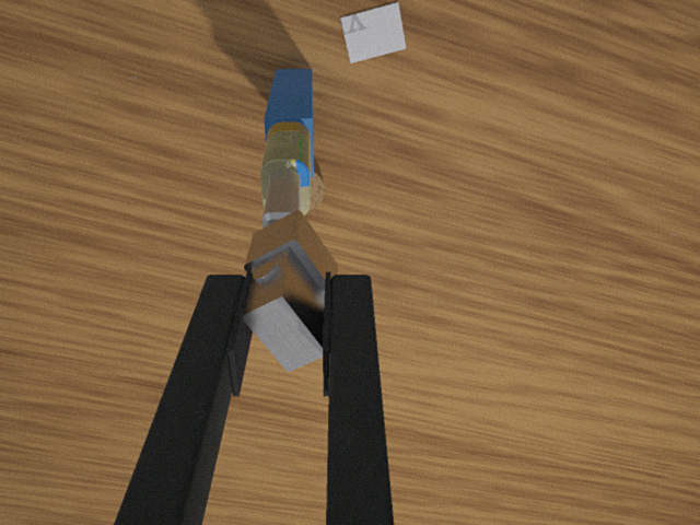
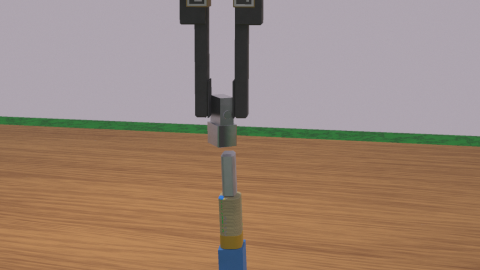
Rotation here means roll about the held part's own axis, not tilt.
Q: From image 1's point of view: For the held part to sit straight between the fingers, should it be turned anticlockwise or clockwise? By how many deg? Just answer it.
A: 30° clockwise
